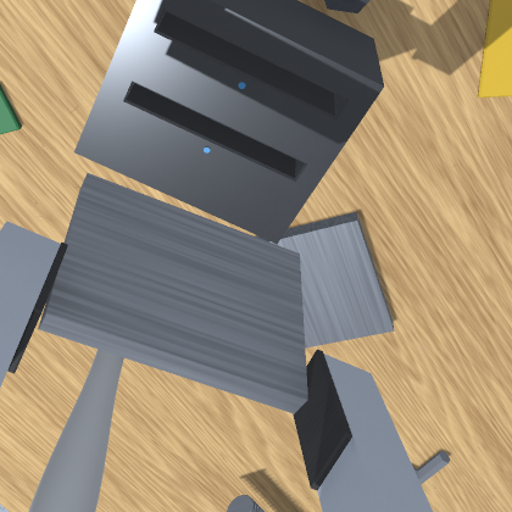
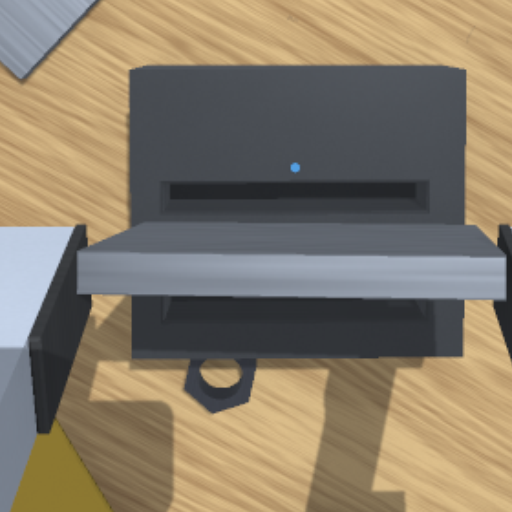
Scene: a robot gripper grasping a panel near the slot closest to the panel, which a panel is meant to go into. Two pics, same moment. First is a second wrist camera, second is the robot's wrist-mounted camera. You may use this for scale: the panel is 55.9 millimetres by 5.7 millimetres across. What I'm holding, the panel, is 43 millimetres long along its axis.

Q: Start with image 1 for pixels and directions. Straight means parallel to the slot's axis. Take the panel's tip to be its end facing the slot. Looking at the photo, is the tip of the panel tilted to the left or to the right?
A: To the left.
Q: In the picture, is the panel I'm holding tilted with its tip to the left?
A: Yes
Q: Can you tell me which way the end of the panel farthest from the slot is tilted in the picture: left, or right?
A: Right
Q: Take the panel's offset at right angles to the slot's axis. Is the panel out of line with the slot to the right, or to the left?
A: left
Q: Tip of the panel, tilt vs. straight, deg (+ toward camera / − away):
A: 6°
